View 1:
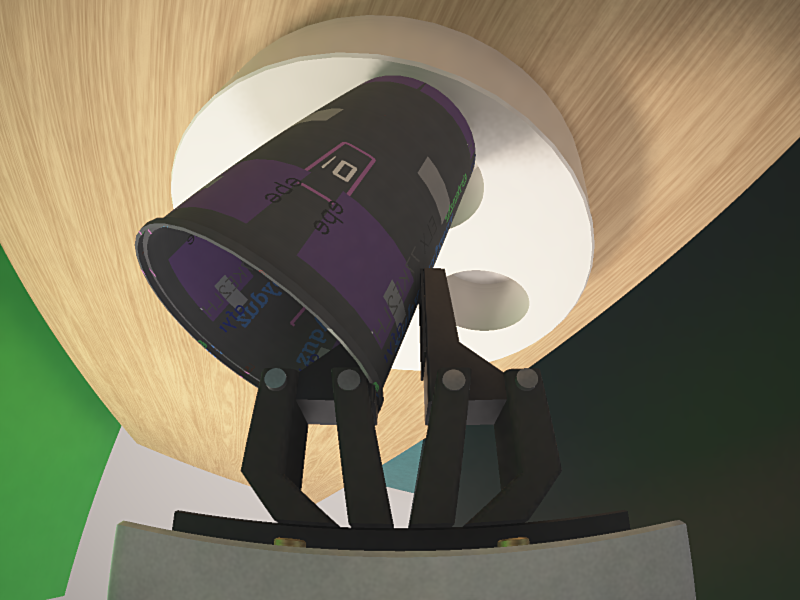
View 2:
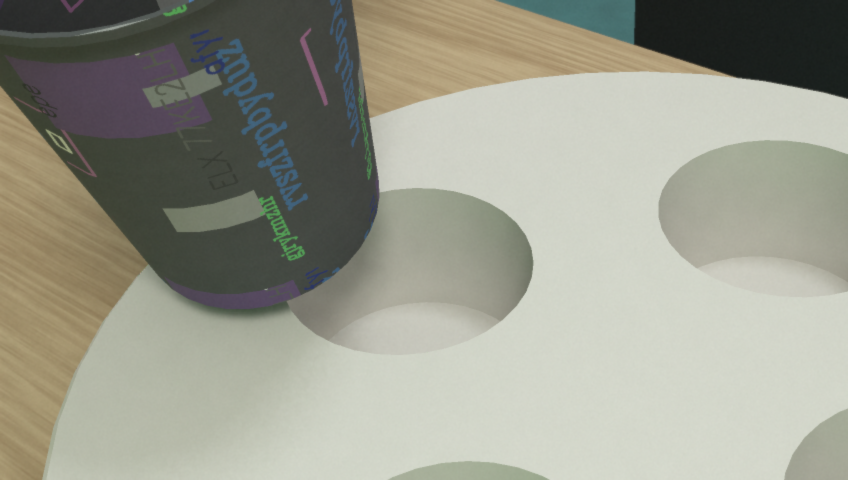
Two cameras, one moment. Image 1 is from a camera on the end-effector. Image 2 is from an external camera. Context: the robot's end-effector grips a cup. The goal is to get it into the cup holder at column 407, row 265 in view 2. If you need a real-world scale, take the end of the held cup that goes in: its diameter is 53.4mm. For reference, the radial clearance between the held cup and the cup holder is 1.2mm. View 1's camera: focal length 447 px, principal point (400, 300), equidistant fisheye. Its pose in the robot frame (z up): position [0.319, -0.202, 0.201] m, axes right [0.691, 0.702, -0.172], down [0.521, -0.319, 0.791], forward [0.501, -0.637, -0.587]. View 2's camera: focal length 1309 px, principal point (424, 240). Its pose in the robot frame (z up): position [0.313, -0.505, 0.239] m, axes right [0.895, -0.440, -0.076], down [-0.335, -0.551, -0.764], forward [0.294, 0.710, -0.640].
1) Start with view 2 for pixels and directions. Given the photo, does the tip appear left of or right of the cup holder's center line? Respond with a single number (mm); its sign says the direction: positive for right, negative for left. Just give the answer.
-29.9
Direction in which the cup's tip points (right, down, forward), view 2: [0.16, 0.57, 0.81]
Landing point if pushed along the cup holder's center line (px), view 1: (411, 122)
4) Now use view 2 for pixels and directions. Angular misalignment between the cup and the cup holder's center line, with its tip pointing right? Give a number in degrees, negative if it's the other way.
7
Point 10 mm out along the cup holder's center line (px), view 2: (403, 230)
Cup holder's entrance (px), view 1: (419, 186)
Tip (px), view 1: (405, 142)
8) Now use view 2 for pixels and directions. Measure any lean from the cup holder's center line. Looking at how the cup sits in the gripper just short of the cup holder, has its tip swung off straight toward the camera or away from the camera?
Its tip has swung 14° away from the camera.
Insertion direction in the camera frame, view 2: [0.08, 0.76, 0.64]
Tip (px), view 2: (259, 205)
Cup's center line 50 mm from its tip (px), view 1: (332, 228)
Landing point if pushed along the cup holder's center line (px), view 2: (269, 255)
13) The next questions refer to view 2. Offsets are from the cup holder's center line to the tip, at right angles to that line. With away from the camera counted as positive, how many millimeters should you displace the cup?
-10.8 mm
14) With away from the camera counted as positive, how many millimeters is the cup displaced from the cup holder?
10.8 mm
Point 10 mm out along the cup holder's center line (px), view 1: (416, 200)
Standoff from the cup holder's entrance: 14.4 mm
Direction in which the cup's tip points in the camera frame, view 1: [0.43, -0.72, 0.54]
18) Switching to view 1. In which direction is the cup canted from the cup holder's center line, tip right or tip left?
Right
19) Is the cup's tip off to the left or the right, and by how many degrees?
The right, 15°
